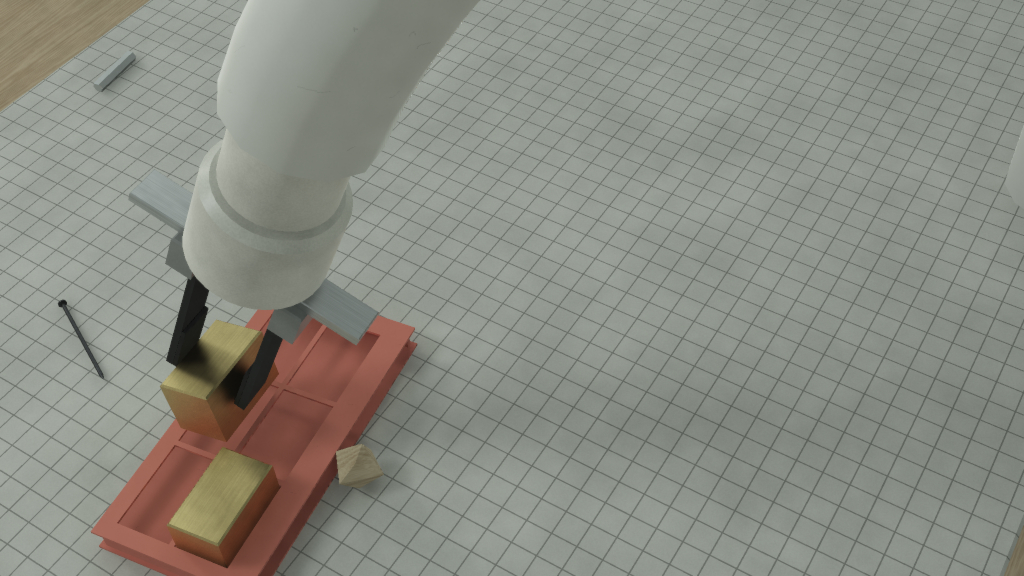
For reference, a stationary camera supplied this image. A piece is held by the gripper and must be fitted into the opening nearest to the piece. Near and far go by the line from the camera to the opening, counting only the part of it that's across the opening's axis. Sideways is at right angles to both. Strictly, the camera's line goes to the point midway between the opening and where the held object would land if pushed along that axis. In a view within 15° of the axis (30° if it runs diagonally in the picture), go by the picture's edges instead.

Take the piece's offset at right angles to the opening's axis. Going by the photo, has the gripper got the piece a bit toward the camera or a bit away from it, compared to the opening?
A bit toward the camera, 4 mm.

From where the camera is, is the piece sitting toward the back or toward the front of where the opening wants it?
front

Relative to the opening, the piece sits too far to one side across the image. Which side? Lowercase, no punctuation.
right

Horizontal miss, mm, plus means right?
3 mm

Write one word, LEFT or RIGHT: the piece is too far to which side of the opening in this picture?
RIGHT

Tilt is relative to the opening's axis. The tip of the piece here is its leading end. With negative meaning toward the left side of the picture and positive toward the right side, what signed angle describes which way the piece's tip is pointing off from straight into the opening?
+4°

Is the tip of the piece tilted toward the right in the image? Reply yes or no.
yes

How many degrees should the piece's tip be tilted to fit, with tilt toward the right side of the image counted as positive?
-4°

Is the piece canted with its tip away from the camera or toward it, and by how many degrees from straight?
Tip toward the camera, 7°

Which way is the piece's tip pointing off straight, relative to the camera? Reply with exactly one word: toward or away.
toward
